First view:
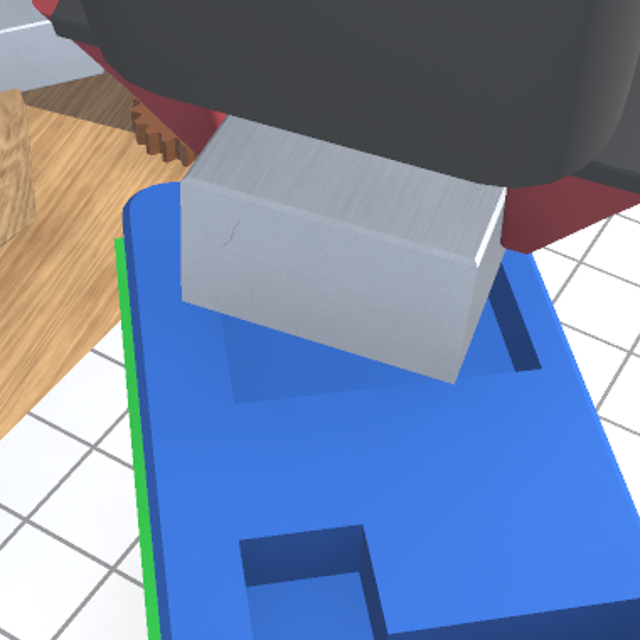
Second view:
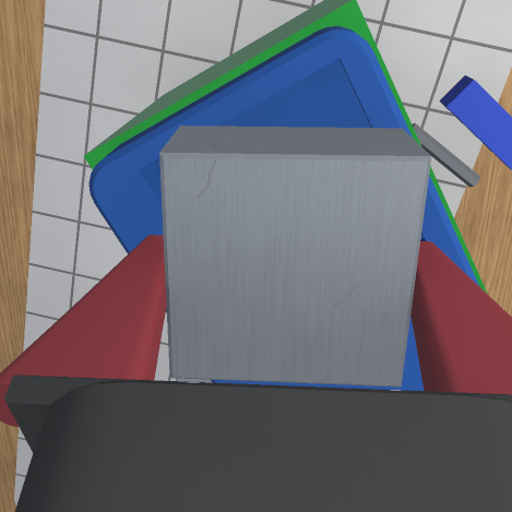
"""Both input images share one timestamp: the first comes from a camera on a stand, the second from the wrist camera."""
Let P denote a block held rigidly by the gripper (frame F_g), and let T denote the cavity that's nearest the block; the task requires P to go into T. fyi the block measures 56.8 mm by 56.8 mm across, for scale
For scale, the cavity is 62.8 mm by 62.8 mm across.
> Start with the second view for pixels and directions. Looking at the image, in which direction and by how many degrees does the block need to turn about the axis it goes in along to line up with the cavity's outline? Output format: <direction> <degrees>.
counterclockwise 29.3
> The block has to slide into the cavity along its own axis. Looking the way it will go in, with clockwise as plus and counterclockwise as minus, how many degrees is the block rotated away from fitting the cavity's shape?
+29.3°
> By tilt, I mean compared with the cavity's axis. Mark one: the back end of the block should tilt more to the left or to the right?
left
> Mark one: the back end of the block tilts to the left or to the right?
right
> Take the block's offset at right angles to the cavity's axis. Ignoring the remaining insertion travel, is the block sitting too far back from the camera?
Yes.
